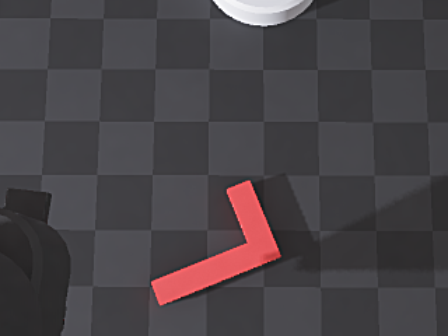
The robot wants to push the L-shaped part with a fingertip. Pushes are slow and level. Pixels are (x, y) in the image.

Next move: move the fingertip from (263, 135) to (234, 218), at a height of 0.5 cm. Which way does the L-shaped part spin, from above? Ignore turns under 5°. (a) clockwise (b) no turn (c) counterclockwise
b
